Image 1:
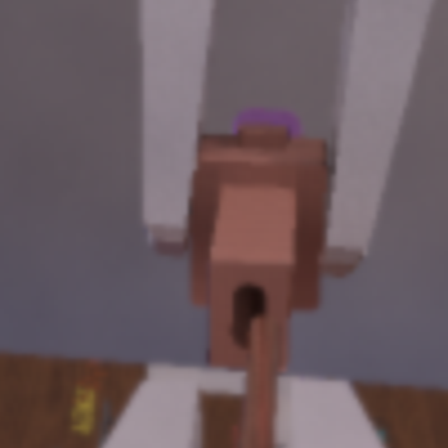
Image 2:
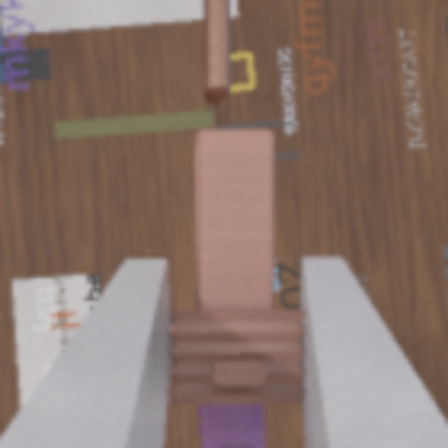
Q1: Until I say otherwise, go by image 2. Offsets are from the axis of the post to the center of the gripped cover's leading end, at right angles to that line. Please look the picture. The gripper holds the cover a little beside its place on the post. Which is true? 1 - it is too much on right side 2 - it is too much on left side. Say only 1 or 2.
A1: 1

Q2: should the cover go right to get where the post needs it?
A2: no
